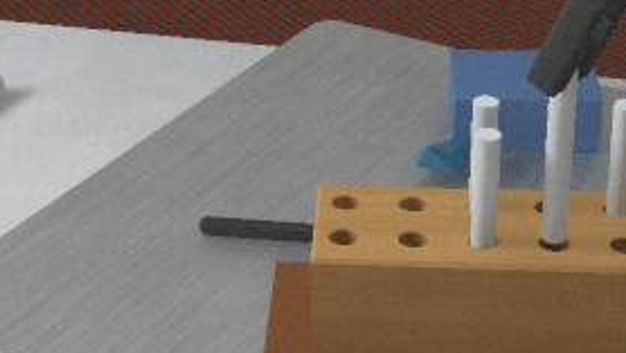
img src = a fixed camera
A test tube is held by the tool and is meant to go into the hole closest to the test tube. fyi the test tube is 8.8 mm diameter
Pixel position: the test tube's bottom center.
(553, 237)

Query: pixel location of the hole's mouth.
(554, 242)

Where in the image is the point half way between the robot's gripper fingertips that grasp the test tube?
(557, 75)

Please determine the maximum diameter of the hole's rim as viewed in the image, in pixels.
30 px

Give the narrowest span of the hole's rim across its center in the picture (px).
15 px

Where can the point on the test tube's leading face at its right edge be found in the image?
(565, 238)

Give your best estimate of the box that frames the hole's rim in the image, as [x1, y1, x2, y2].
[539, 235, 569, 250]

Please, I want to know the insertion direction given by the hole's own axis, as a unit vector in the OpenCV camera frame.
[0.03, 0.90, 0.44]

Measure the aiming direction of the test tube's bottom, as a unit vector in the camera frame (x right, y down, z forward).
[0.03, 0.90, 0.44]

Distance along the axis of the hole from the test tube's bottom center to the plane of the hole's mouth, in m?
0.0019 m

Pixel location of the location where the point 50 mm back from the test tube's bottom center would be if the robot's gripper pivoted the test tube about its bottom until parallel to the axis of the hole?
(561, 109)

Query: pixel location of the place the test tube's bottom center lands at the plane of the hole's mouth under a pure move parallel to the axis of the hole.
(553, 242)

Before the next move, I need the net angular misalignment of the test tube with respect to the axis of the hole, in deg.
0°
